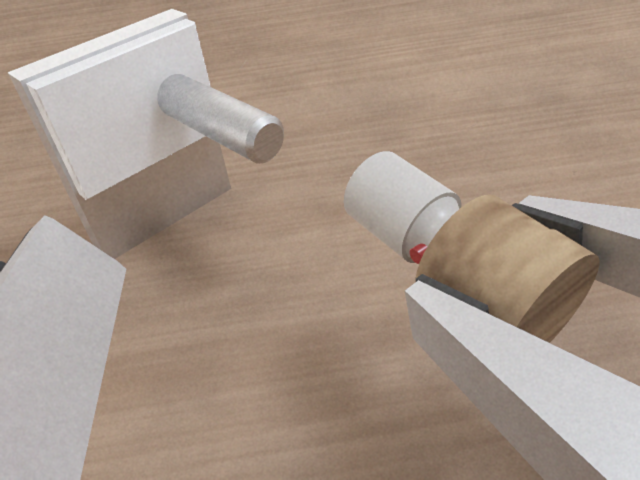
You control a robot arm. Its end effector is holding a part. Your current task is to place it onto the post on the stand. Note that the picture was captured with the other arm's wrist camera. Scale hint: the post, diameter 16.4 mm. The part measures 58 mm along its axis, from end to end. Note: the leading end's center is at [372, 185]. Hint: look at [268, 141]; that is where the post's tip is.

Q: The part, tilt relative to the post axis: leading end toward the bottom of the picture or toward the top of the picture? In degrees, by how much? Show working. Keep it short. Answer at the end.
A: Leading end at [372, 185]
50 mm back along its center line: [520, 292]
If it were straight, that would be at [539, 267]
The difference has a component of 31.2 px toward the bottom of the picture
At about 4.49 px/mm, that's 31.2 / 4.49 = 6.9 mm
Its back end leans asin(6.9 / 50) = 8° that way, so its leading end points toward the top of the picture
Final answer: up, 8°

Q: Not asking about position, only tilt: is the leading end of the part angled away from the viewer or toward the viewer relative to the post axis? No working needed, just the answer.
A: away

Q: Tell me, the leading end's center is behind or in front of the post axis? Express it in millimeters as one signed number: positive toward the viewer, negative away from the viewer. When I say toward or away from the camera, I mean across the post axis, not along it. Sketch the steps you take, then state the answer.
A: Leading end at [372, 185], post at [268, 141]
Gap along the axis ≈ 45.1 mm
Pushed straight on, it lands at [267, 133]
Its miss has a component of 4.5 px toward the viewer
Scale that way ≈ 2.22 px/mm
Offset = 4.5 / 2.22 = 2.0 mm
Final answer: 2.0

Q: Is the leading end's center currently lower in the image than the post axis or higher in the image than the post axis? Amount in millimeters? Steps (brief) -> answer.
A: Leading end at [372, 185], post at [268, 141]
Gap along the axis ≈ 45.1 mm
Pushed straight on, it lands at [267, 133]
Its miss has a component of 6.5 px toward the top of the picture
Scale that way ≈ 3.12 px/mm
Offset = 6.5 / 3.12 = 2.1 mm
Final answer: higher, 2.1 mm

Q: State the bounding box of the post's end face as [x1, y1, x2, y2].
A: [253, 123, 283, 160]

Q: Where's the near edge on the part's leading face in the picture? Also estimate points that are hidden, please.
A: [351, 174]

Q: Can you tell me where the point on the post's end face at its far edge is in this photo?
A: [280, 147]

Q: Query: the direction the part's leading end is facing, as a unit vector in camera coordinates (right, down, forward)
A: [-0.61, -0.54, 0.59]

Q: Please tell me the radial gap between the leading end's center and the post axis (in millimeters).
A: 2.9 mm
